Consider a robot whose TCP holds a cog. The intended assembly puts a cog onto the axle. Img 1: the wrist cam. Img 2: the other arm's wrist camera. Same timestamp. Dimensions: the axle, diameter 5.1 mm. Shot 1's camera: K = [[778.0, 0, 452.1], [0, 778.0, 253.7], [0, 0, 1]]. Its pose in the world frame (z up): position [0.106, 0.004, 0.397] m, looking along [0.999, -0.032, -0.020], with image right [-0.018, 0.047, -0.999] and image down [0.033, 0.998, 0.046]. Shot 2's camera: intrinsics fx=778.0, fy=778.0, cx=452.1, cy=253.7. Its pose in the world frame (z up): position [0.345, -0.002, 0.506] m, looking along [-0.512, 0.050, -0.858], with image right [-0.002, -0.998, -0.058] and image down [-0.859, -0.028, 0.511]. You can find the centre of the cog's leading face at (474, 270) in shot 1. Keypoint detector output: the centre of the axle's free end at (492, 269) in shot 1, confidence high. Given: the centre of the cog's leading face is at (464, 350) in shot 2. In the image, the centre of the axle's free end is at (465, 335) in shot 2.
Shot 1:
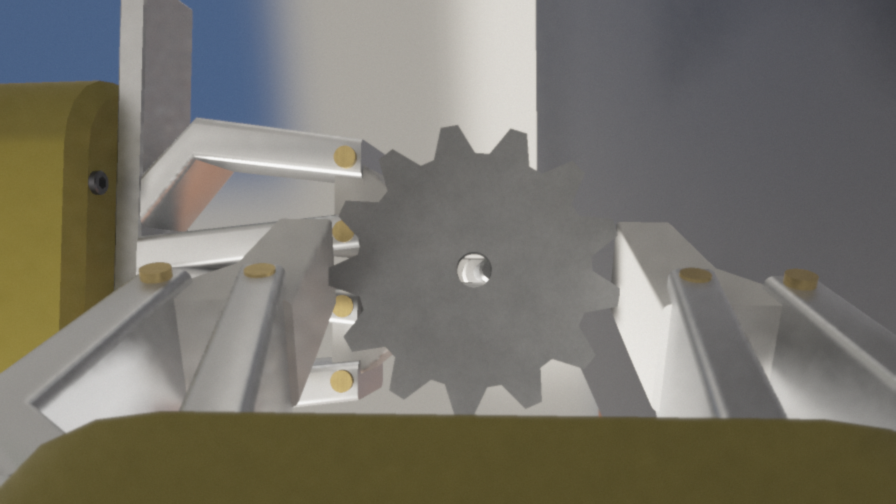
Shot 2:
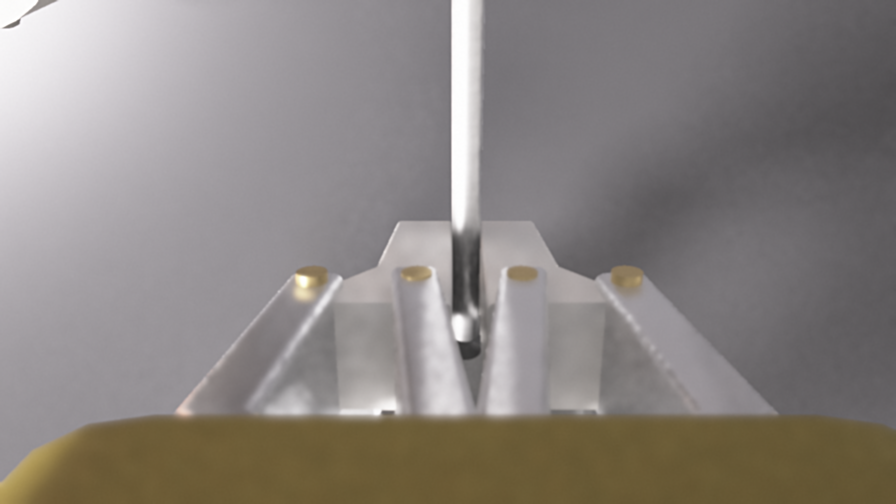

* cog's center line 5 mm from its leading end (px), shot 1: (474, 270)
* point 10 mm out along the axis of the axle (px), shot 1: (494, 269)
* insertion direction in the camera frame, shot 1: [0.01, 0.03, 1.00]
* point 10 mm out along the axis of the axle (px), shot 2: (464, 377)
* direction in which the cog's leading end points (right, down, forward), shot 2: [-0.02, -0.88, -0.47]
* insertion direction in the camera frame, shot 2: [0.00, -0.87, -0.49]
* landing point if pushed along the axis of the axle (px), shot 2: (464, 346)
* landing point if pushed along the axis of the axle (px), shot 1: (474, 271)
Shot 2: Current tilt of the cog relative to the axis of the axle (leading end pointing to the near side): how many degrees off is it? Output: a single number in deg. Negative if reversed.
-1
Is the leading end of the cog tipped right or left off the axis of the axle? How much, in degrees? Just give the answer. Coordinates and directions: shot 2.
1° left
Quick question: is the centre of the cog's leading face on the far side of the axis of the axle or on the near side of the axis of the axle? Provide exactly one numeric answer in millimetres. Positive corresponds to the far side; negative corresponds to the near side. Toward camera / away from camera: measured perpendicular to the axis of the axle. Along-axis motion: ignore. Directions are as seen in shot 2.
-3.5
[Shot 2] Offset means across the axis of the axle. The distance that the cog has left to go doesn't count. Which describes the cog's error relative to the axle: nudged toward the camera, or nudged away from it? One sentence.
It's nudged toward the camera.
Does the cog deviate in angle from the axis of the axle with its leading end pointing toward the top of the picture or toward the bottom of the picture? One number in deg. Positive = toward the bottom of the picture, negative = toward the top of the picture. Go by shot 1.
+1
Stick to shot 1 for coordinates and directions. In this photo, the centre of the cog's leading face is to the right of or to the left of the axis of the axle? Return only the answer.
left
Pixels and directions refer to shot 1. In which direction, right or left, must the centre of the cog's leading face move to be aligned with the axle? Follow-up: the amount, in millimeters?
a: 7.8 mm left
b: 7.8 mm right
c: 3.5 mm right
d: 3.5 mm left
c
